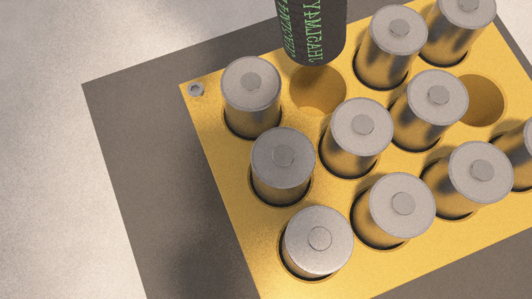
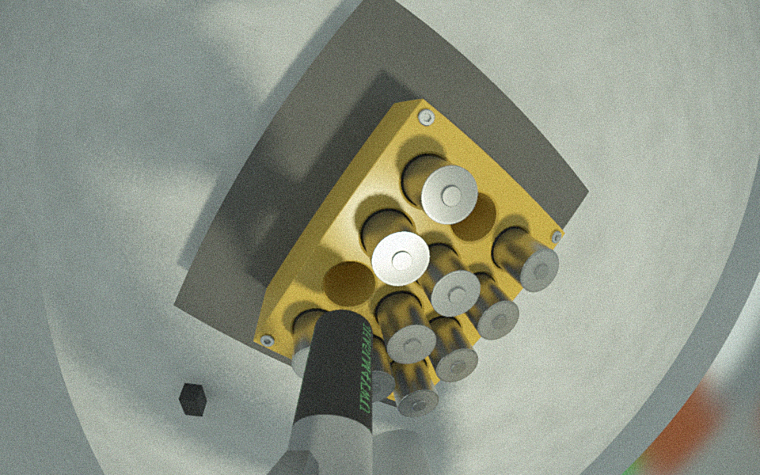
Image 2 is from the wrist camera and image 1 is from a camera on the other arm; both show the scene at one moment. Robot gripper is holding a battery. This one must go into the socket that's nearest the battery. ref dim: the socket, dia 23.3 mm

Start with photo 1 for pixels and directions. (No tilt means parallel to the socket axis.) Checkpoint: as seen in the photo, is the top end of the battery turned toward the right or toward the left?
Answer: left
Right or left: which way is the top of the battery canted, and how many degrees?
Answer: Left, 9 degrees
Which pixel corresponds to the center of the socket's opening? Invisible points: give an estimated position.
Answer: (318, 87)
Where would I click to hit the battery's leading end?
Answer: (314, 39)
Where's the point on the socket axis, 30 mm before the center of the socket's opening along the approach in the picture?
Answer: (328, 47)
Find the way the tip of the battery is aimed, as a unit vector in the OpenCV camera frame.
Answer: [0.14, 0.35, 0.93]
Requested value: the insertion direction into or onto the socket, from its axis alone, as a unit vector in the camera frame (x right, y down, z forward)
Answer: [-0.01, 0.31, 0.95]
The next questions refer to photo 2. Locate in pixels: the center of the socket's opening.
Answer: (349, 285)
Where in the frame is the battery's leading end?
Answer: (343, 332)
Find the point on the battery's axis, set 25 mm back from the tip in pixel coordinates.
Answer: (337, 383)
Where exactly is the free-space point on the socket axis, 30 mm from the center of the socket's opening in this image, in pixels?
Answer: (357, 325)
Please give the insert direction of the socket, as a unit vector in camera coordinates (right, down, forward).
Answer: [-0.16, -0.35, 0.92]
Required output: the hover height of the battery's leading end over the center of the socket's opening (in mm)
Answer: 32
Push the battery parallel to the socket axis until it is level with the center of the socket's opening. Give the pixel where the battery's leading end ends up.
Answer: (338, 288)
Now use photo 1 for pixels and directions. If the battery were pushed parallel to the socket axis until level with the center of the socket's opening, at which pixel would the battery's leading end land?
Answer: (305, 83)
